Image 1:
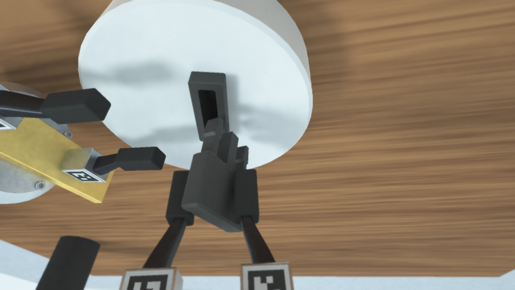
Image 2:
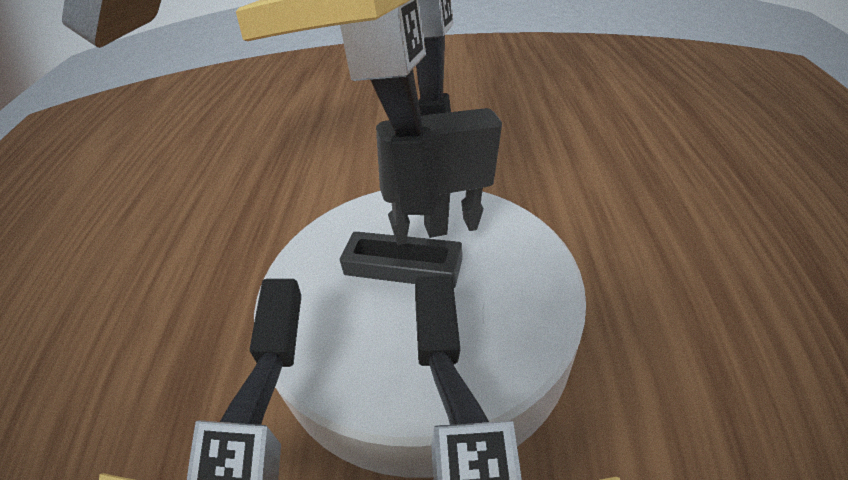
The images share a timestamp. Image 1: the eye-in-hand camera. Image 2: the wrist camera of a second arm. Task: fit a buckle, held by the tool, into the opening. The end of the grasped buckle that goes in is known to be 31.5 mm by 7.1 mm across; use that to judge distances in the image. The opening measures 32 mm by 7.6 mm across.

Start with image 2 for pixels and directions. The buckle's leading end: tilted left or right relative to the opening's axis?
Left
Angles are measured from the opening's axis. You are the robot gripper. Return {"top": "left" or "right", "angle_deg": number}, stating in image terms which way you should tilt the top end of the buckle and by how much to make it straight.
{"top": "left", "angle_deg": 5}
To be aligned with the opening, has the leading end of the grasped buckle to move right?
No
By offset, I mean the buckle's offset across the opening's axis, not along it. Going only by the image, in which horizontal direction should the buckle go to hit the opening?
Leftward
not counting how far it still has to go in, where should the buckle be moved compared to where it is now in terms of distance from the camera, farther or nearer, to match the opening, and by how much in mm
nearer, 5.4 mm
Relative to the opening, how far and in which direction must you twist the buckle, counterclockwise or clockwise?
Twist it 28° clockwise.
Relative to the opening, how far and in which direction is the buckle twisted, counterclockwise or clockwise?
It's twisted 28° counterclockwise.
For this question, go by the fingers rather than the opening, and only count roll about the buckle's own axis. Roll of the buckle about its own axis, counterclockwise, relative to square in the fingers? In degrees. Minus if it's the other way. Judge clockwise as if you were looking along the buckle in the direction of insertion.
29
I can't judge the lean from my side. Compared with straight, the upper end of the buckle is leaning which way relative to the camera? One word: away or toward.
toward
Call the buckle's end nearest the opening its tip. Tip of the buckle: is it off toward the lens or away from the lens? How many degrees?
Away from the lens, 4°
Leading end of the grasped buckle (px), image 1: [229, 135]
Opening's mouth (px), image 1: [210, 116]
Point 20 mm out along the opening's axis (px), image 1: [203, 149]
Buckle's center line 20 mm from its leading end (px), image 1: [223, 171]
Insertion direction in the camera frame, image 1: [0.04, -0.79, 0.61]
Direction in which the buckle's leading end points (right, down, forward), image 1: [0.09, -0.84, 0.53]
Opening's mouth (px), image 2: [400, 250]
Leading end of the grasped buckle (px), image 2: [435, 230]
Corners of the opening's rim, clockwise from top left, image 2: [359, 238], [449, 247], [444, 263], [352, 253]
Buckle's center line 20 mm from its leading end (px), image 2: [437, 184]
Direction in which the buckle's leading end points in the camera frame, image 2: [-0.01, 0.69, 0.73]
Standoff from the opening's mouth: 2.5 mm
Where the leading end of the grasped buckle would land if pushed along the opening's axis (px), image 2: [435, 235]
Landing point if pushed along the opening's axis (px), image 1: [230, 131]
